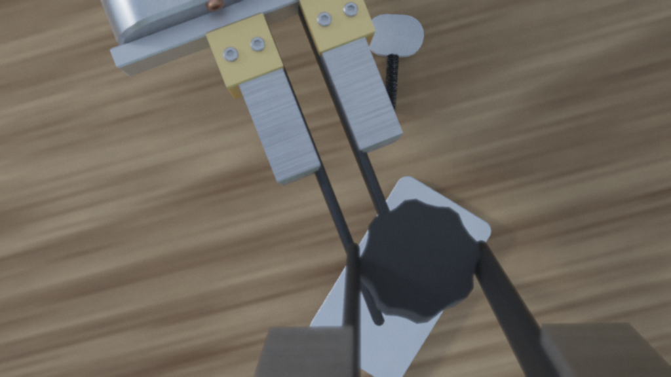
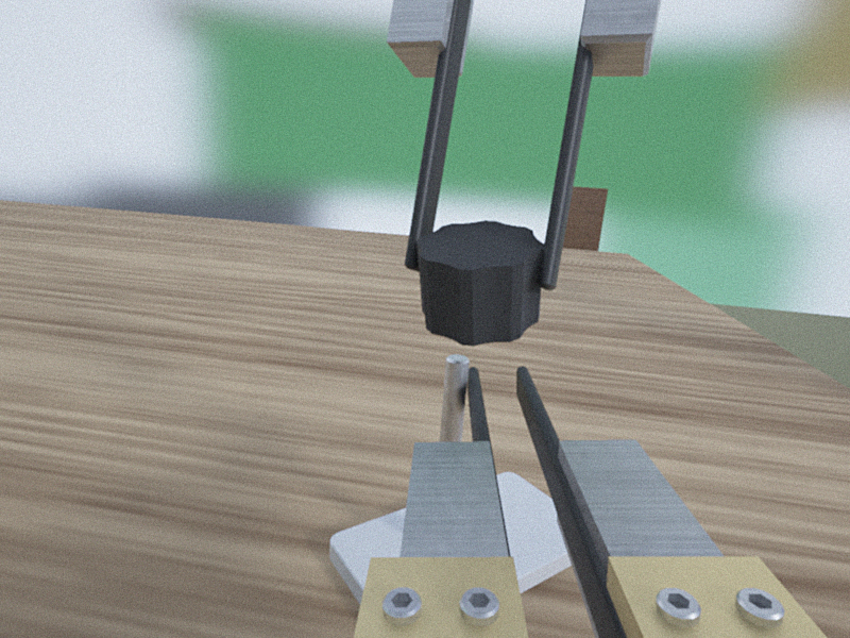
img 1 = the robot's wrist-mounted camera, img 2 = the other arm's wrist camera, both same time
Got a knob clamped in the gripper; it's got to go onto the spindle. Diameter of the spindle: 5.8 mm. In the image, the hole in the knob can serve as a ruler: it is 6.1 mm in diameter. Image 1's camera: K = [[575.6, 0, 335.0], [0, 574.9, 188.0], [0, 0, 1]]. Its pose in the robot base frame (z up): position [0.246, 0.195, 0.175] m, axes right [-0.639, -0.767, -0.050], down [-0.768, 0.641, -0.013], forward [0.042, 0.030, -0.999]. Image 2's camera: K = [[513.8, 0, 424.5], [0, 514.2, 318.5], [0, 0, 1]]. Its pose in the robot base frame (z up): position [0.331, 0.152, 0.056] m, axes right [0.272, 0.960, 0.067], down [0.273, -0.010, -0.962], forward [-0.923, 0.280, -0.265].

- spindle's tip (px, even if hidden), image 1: (429, 276)
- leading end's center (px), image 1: (413, 269)
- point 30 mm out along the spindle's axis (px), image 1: (444, 294)
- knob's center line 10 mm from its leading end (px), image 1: (416, 262)
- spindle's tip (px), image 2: (457, 357)
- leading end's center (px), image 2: (479, 314)
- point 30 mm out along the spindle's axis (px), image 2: (468, 236)
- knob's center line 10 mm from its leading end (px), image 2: (479, 275)
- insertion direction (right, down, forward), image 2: [-0.07, 0.96, 0.27]
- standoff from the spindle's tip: 13 mm
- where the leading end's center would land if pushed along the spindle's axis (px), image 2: (474, 366)
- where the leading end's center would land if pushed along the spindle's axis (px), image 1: (409, 263)
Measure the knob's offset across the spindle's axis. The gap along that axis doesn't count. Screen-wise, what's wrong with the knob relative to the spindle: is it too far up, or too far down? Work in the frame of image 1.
It's too far up on the screen.
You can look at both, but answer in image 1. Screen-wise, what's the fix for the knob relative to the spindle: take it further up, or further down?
Take it further down on the screen.
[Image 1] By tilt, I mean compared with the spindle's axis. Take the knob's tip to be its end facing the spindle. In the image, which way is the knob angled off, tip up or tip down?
Tip down
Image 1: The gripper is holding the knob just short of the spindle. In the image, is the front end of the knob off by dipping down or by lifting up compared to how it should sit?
down
